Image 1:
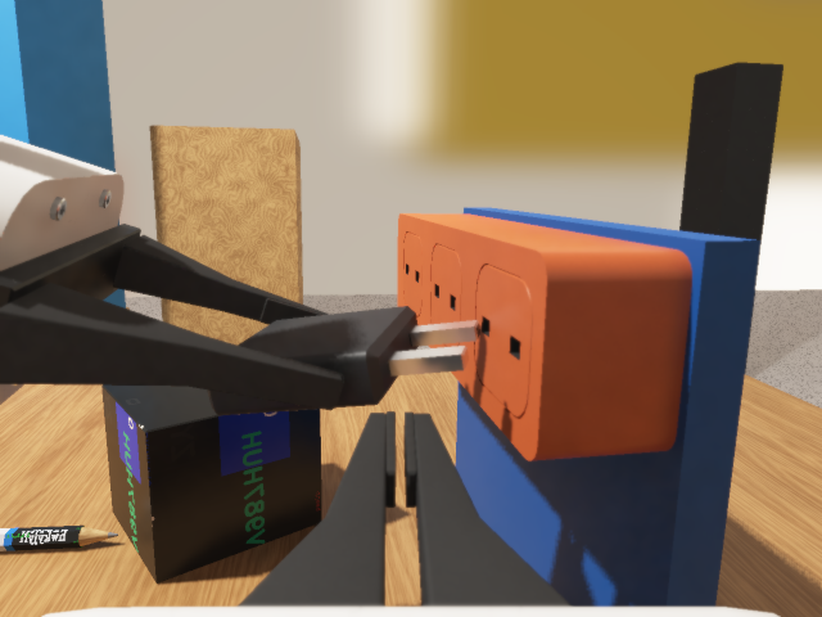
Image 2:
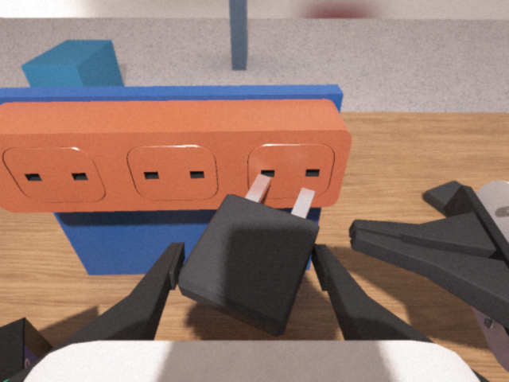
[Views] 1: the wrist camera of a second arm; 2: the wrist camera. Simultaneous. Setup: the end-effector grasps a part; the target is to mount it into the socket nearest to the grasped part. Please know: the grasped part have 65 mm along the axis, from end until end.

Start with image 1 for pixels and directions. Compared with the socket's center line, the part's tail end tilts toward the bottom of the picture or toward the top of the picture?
Down

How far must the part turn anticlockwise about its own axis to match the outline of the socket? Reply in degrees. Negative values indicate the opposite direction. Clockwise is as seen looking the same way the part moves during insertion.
2

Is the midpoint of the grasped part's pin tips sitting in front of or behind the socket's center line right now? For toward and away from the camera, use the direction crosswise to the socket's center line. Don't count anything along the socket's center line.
Behind

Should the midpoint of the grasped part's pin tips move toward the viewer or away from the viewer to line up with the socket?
Toward

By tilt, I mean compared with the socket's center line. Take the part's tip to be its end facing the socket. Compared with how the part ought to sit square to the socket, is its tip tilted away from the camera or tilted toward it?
Toward it

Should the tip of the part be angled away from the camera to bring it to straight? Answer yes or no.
yes
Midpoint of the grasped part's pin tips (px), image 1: [472, 342]
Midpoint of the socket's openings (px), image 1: [499, 336]
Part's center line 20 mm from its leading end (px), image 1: [397, 349]
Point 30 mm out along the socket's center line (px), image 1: [379, 340]
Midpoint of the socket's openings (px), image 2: [290, 173]
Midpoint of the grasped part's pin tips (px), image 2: [286, 184]
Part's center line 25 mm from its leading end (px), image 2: [267, 224]
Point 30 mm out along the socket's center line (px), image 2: [298, 216]
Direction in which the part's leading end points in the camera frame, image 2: [0.39, -0.71, 0.59]
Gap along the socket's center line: 6 mm
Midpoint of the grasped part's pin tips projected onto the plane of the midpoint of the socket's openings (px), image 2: [284, 176]
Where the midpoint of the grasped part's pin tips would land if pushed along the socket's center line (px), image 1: [495, 342]
